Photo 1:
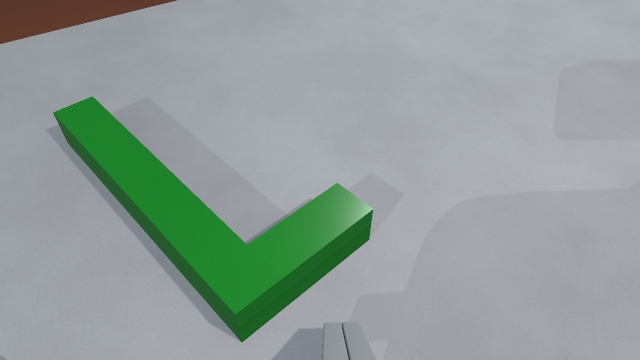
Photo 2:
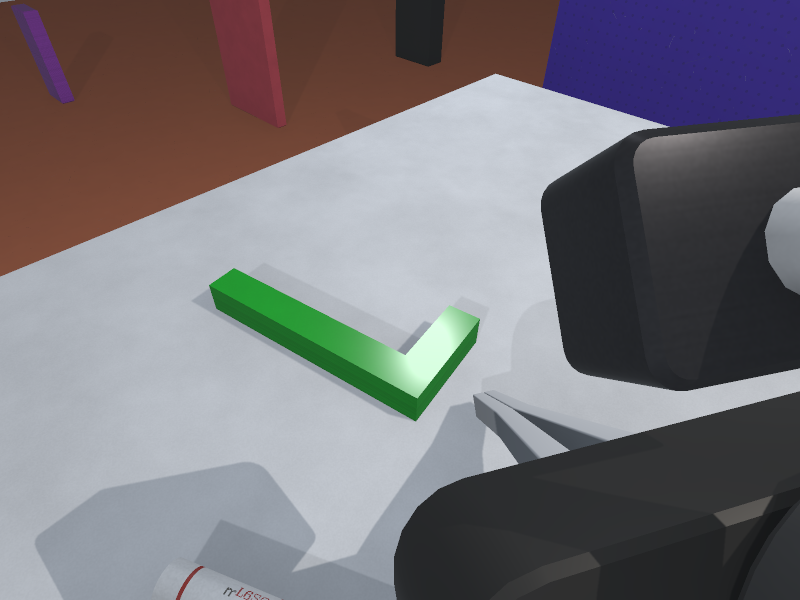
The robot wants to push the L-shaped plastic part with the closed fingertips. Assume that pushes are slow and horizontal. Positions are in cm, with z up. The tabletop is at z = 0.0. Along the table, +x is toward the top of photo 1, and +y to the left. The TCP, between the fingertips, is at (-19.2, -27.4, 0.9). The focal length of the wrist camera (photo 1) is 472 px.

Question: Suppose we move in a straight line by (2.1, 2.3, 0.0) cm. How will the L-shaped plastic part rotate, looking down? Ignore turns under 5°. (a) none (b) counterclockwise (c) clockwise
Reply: a
